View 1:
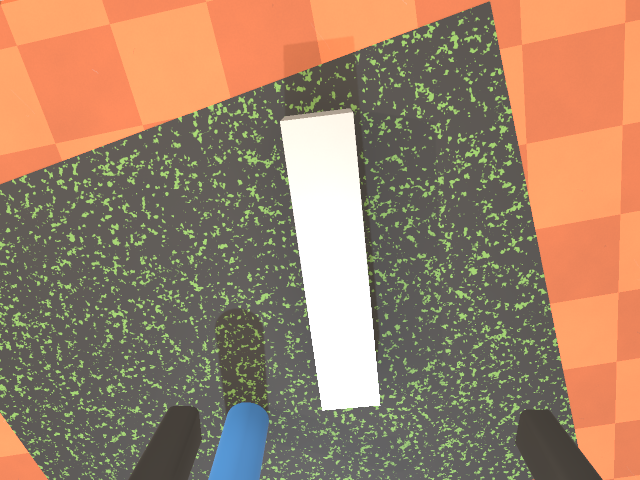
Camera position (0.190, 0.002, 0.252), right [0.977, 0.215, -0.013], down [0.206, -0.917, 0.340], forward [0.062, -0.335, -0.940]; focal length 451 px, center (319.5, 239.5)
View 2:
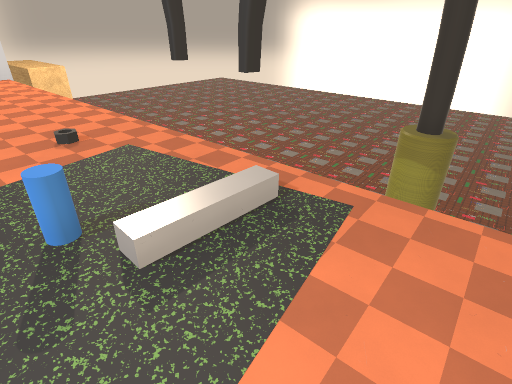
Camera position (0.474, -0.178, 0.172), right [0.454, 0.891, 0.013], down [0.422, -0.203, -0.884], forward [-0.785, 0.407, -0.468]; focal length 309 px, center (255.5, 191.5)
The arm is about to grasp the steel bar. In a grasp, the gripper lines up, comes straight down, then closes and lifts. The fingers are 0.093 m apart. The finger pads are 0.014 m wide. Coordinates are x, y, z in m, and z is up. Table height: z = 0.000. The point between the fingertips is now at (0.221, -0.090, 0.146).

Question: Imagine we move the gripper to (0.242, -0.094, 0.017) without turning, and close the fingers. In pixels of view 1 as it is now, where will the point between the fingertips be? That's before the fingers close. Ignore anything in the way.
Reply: (376, 273)

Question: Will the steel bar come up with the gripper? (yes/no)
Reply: yes

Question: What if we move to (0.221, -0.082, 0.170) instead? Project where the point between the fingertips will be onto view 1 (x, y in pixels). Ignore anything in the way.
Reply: (373, 474)

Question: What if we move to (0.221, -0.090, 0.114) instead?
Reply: (352, 363)
